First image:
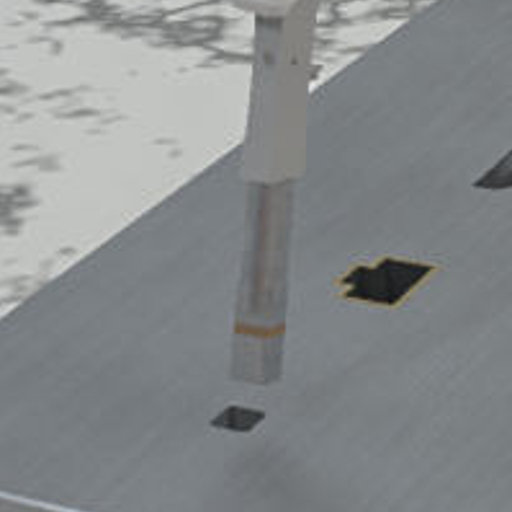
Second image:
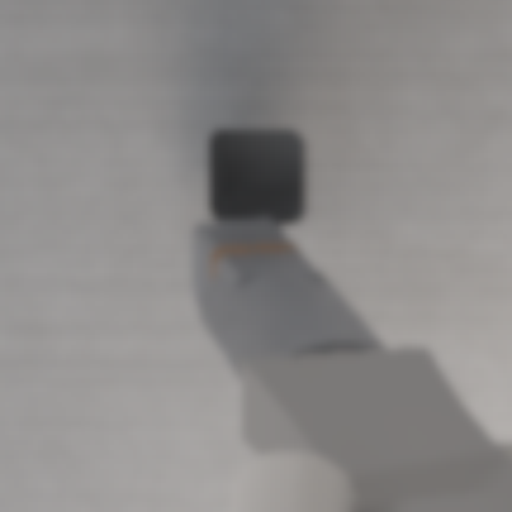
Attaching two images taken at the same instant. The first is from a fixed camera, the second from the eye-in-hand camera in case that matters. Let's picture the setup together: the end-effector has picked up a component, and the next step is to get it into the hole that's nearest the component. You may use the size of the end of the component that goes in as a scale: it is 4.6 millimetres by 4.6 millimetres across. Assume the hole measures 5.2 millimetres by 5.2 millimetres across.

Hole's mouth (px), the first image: (237, 419)
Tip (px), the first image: (255, 379)
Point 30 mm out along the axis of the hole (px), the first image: (223, 178)
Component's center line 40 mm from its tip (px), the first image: (285, 27)
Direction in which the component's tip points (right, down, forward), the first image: [-0.09, 0.99, 0.13]
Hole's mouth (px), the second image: (257, 176)
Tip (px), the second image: (234, 262)
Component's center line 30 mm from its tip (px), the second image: (369, 437)
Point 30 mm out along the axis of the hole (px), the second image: (206, 338)
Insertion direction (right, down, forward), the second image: [0.01, -0.33, 0.94]
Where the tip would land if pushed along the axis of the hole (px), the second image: (244, 231)
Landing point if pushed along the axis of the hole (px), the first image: (257, 426)
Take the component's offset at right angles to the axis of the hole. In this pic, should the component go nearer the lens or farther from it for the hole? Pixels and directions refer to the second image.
Nearer
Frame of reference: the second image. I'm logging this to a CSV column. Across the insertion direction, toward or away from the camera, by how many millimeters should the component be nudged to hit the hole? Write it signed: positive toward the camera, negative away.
3.1
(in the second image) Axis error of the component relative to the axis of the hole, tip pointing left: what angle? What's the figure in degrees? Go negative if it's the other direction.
15
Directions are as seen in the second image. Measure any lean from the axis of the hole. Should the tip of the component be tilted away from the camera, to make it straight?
No
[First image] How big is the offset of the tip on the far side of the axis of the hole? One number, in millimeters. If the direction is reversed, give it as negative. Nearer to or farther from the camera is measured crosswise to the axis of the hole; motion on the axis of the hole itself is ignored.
-2.2
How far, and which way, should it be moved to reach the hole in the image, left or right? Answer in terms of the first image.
2.2 mm left
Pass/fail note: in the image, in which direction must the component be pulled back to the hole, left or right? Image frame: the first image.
Left
